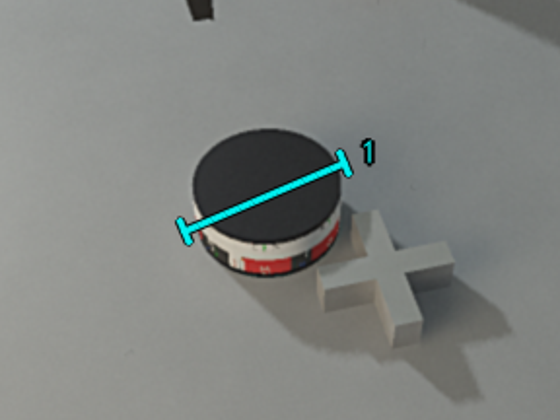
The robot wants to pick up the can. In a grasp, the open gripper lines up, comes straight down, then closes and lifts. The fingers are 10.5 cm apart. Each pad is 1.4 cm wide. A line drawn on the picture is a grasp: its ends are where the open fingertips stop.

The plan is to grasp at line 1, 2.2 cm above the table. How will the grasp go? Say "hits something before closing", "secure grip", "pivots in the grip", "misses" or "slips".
secure grip
